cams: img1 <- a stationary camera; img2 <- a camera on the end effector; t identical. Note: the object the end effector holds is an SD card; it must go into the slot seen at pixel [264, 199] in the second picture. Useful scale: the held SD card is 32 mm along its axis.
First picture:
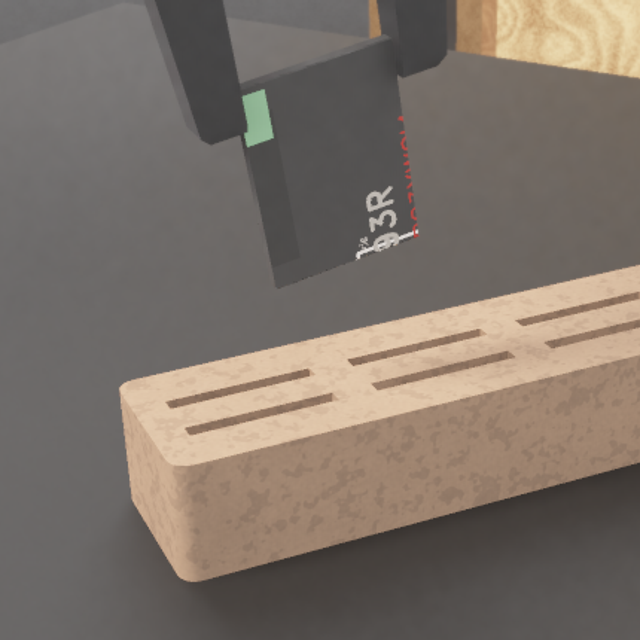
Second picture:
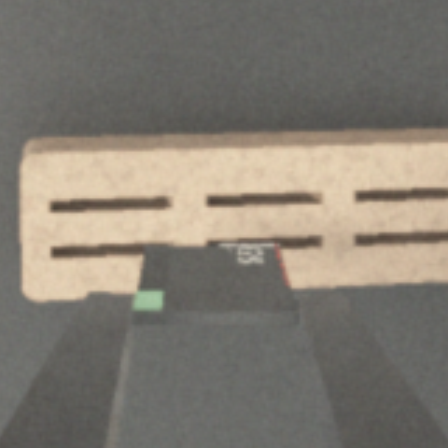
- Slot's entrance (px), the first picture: (417, 346)
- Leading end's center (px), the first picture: (345, 260)
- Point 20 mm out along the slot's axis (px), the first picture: (418, 233)
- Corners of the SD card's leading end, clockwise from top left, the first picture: (271, 284), (412, 231), (418, 237), (276, 290)
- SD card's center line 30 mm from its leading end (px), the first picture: (313, 75)
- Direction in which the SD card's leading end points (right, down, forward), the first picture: [0.19, 0.79, 0.58]
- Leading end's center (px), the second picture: (211, 249)
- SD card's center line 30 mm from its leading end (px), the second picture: (215, 313)
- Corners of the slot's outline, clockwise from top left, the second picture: (205, 195), (323, 191), (323, 203), (205, 207)
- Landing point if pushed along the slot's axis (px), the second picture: (194, 223)
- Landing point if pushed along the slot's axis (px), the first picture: (348, 377)
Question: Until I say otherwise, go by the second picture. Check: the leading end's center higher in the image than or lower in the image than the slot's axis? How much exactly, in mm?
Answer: Lower, 4.4 mm
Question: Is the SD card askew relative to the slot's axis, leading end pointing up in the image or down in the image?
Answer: Up
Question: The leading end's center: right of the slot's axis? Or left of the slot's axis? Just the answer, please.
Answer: Left
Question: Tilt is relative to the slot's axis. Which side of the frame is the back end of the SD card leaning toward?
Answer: Left
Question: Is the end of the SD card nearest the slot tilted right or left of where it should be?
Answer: right
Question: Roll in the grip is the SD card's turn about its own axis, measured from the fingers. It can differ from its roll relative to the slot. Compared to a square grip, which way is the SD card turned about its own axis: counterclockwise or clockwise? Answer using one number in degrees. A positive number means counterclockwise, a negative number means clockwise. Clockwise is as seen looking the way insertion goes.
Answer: 0
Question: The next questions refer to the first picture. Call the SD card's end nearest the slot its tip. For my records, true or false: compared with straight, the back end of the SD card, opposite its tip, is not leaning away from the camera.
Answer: True
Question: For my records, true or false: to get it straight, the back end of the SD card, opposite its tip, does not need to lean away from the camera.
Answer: False
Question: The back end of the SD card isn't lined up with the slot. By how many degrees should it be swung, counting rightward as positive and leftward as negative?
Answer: +7°
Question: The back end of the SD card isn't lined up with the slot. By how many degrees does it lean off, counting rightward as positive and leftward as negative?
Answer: -7°
